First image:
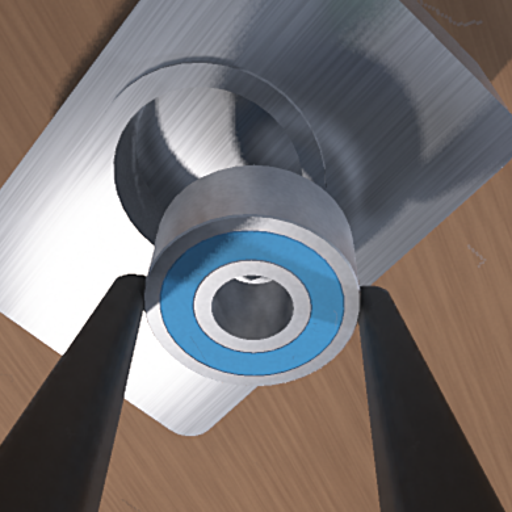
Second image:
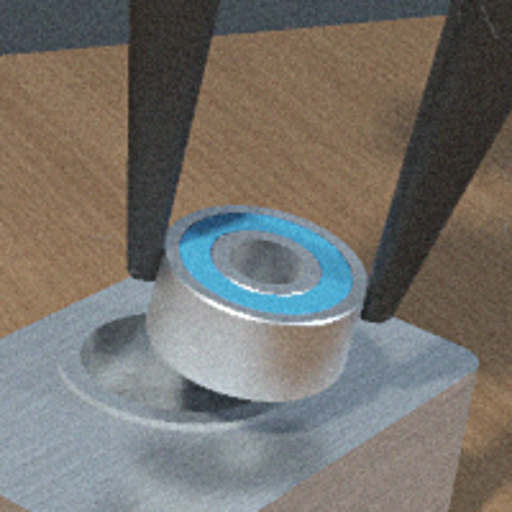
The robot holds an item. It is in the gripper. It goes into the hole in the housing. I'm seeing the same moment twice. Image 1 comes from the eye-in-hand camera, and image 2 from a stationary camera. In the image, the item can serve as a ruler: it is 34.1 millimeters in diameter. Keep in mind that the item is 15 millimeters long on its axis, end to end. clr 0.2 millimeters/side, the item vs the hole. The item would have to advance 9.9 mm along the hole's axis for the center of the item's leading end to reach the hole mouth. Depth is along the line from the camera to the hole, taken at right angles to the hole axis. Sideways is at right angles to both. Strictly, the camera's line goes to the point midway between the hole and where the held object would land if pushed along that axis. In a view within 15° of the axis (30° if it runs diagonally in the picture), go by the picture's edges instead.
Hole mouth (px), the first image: (207, 182)
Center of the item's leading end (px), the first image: (255, 253)
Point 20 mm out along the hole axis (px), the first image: (184, 229)
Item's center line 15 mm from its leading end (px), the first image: (252, 306)
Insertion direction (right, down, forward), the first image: [0.07, -0.48, 0.88]
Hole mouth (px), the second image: (179, 360)
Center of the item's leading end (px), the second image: (245, 338)
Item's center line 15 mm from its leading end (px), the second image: (265, 264)
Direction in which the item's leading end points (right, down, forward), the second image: [-0.16, 0.77, 0.62]
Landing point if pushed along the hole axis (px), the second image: (238, 389)
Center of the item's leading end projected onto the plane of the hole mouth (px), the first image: (261, 229)
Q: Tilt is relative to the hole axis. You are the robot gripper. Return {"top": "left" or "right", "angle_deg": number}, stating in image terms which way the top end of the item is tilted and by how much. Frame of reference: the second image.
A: {"top": "right", "angle_deg": 6}
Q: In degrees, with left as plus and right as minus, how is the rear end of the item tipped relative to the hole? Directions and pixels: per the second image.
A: -6°
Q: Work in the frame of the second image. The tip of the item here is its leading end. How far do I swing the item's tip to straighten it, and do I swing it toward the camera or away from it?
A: 6°, toward the camera
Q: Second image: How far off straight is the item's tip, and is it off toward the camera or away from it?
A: 6°, away from the camera
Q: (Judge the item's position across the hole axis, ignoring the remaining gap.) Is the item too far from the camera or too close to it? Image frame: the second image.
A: Too close to the camera, by 7.5 mm.
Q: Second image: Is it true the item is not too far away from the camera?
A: Yes
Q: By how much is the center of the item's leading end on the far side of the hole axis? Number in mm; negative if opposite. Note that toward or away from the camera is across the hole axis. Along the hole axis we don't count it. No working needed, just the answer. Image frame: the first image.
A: +4.9
